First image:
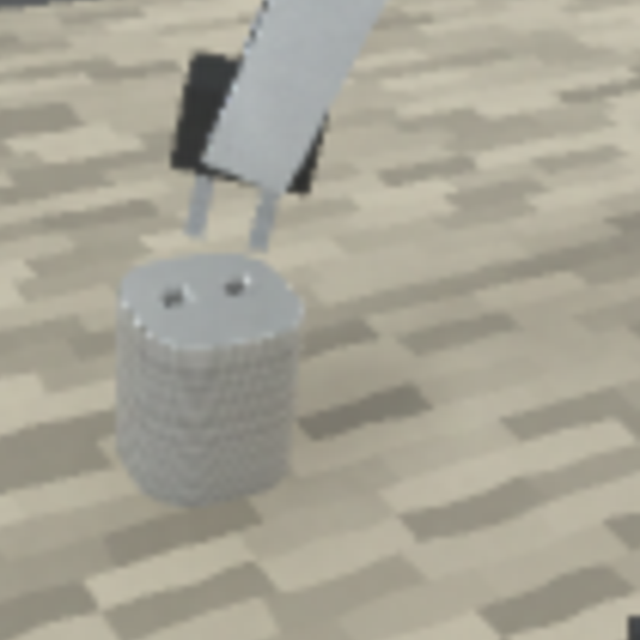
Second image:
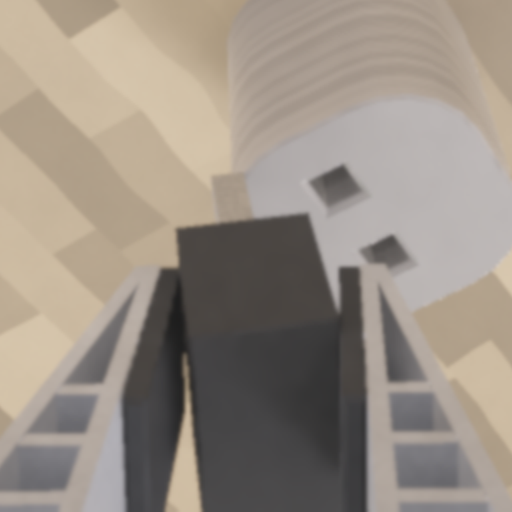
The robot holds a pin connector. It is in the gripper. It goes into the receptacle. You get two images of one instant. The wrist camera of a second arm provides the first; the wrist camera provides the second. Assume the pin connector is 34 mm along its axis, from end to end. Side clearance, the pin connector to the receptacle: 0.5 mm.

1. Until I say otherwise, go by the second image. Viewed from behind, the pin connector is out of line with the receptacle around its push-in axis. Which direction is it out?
Clockwise

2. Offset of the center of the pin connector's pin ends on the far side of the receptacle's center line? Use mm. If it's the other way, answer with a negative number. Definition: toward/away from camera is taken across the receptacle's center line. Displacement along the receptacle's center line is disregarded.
-2.7

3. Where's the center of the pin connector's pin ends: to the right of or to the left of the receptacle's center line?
Left

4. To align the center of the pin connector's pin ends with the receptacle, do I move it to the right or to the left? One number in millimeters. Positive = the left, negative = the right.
-14.7

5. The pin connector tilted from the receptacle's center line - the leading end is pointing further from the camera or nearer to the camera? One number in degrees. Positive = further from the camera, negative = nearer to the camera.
7

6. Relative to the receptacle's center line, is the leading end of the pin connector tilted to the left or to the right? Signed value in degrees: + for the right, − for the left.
-6

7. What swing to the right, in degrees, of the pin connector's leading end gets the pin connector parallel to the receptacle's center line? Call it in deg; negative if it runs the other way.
6
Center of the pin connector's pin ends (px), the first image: (226, 239)
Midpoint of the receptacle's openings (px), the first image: (207, 290)
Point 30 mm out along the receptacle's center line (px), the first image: (215, 139)
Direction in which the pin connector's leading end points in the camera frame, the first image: [-0.19, 0.79, 0.59]
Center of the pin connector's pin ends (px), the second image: (231, 234)
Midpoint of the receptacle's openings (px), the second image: (360, 224)
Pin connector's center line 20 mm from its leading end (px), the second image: (252, 344)
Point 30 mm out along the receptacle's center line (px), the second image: (393, 429)
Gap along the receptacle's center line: 2.5 mm
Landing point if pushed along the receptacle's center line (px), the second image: (230, 220)
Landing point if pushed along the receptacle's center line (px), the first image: (225, 250)

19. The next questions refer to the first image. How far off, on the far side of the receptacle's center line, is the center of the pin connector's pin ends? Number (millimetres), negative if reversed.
14.7

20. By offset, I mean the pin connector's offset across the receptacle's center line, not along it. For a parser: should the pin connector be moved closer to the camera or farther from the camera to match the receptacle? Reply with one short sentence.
It should be moved closer to the camera.

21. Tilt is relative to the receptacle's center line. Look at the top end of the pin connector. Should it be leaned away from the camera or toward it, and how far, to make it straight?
Away from the camera, 6 degrees

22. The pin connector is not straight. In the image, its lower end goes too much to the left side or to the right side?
left

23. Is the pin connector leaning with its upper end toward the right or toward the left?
Its upper end is leaning toward the right.
